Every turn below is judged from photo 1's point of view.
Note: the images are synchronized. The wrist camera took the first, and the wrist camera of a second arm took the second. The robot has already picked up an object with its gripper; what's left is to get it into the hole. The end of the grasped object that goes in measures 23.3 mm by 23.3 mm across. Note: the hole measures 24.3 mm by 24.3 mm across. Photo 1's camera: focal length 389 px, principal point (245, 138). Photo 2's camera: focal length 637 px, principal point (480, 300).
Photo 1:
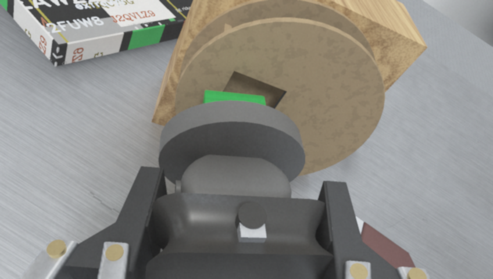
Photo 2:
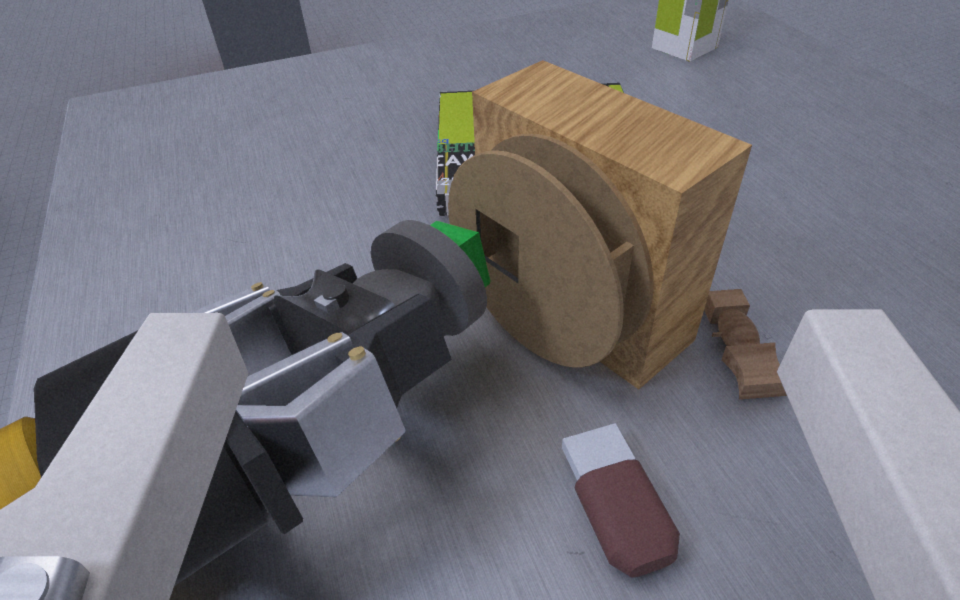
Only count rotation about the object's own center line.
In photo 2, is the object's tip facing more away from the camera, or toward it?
away

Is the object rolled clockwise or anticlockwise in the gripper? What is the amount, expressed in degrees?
clockwise, 9°

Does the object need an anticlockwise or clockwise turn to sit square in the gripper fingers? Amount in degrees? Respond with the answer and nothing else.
anticlockwise, 9°
